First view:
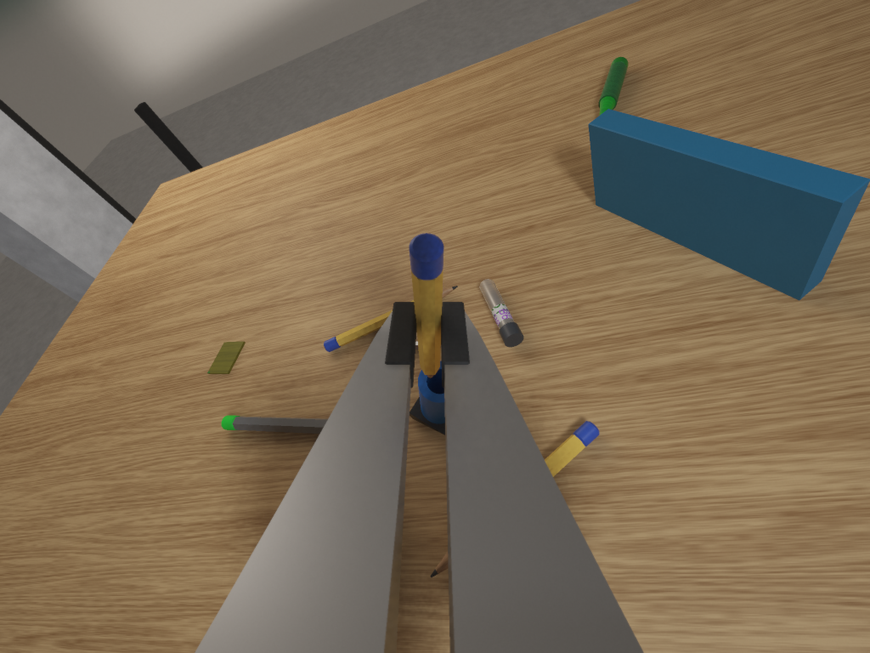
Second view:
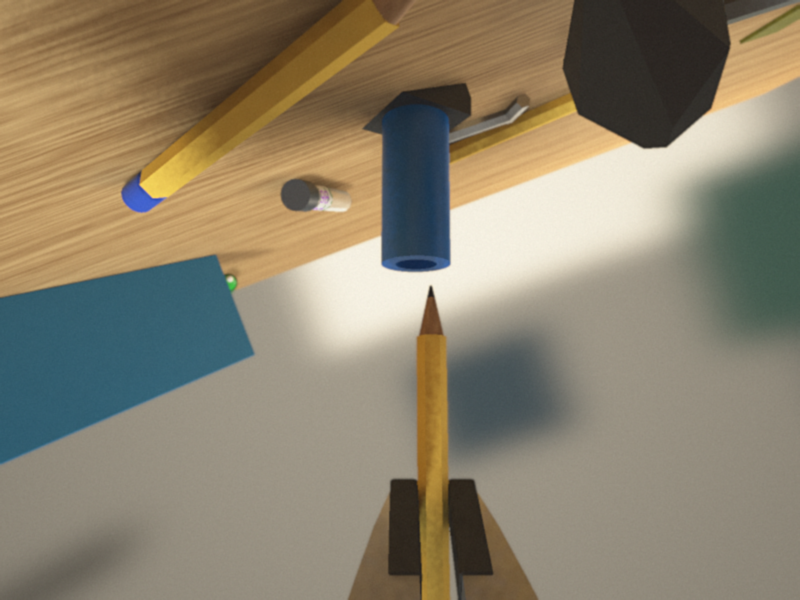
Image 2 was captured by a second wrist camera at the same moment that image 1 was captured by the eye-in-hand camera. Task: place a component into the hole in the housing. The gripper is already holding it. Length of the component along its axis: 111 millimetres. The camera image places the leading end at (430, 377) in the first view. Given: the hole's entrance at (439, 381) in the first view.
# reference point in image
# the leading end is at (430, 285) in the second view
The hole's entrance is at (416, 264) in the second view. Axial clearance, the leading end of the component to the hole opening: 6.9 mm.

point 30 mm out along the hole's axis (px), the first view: (440, 361)
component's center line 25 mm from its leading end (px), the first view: (429, 360)
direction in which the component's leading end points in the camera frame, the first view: [0.00, 0.42, 0.91]
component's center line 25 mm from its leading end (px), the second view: (431, 364)
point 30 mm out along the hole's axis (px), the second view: (416, 358)
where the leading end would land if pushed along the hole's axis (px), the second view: (430, 264)
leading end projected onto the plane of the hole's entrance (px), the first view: (430, 381)

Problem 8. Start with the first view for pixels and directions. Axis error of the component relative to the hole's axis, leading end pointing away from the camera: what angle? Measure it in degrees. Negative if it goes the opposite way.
0
